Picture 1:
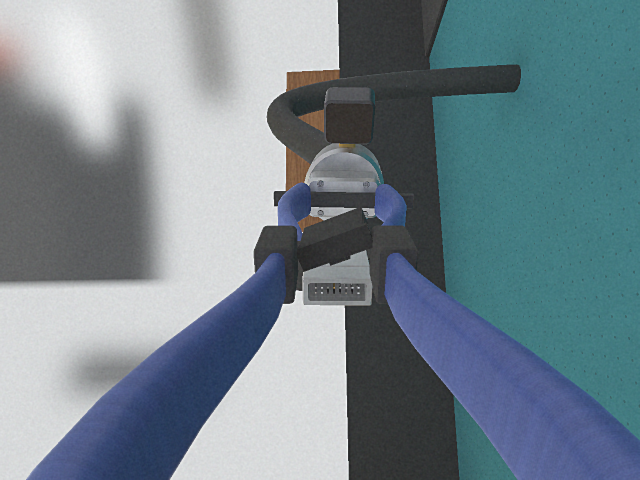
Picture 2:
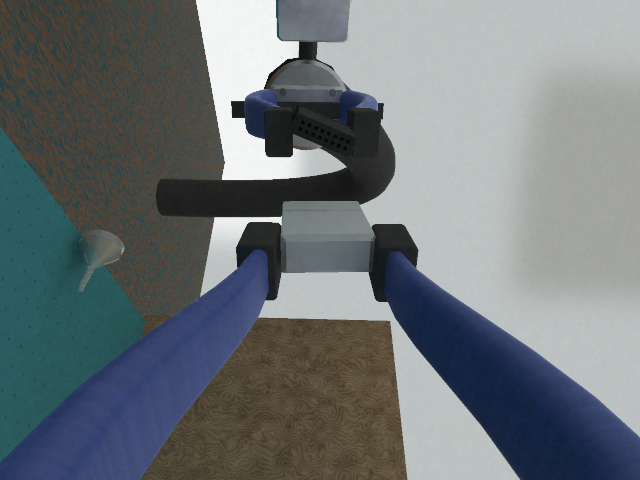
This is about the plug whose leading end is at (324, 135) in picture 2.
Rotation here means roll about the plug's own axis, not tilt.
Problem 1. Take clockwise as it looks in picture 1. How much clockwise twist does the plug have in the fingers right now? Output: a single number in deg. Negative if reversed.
-22

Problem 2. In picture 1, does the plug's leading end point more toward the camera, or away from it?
Away

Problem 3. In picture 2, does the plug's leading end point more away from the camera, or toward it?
Toward
